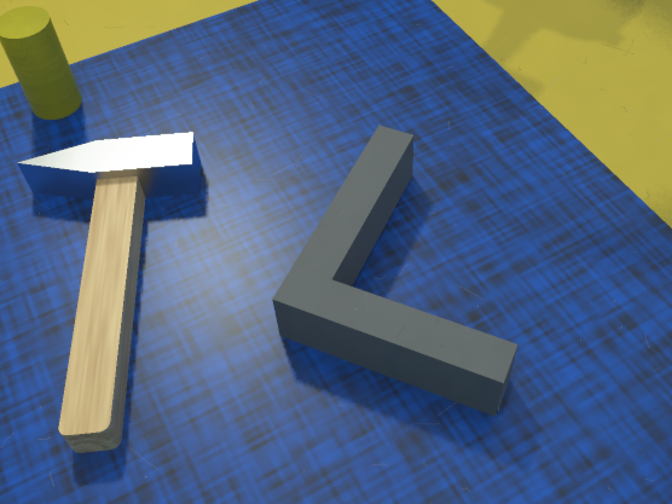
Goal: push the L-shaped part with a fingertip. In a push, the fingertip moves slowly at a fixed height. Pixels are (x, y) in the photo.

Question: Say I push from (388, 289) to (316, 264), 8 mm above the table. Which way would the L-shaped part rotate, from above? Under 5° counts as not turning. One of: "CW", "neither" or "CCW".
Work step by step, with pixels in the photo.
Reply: In the photo, it goes mostly left.
The center of mass is at (374, 276). Projected to the push's height, it's at (375, 286).
The push's line passes through the center of mass.
Pushing left, through the center of mass, slides it with almost no turn.
Answer: neither
